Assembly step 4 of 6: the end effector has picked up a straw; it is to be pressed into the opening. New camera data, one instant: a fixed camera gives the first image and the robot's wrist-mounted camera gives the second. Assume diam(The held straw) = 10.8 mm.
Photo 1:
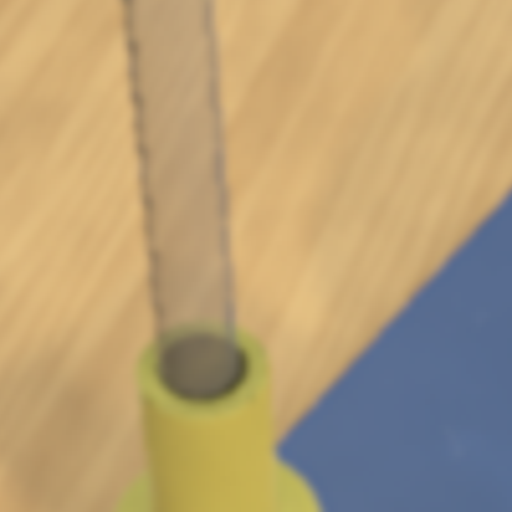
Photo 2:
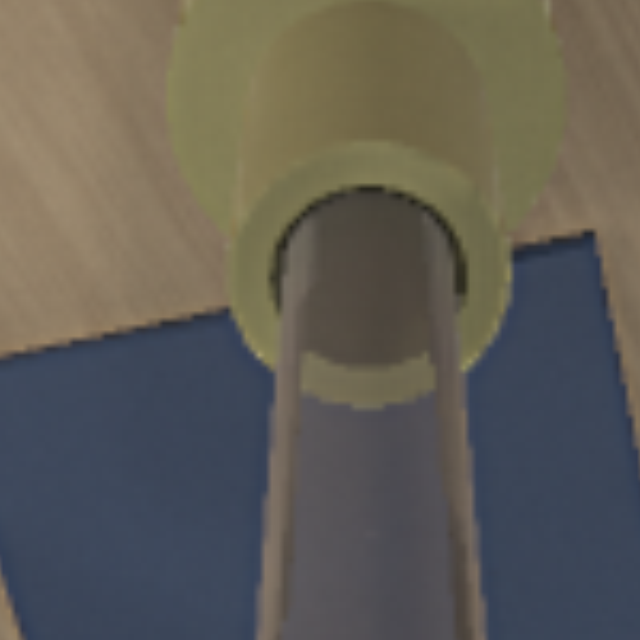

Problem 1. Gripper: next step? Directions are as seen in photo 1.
It's lined up and straight, so guide it straight in.
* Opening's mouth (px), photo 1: (202, 367)
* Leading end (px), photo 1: (198, 368)
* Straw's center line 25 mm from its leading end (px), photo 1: (187, 237)
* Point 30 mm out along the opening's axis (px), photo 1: (189, 208)
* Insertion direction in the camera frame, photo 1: [0.00, 0.63, 0.78]
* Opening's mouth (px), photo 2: (368, 279)
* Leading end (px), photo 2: (368, 270)
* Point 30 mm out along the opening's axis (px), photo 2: (371, 496)
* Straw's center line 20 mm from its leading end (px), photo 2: (369, 406)
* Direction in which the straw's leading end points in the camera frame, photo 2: [-0.01, -0.47, 0.88]
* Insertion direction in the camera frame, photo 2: [-0.01, -0.47, 0.88]
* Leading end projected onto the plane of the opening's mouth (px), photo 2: (368, 268)
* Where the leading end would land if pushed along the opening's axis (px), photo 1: (198, 370)
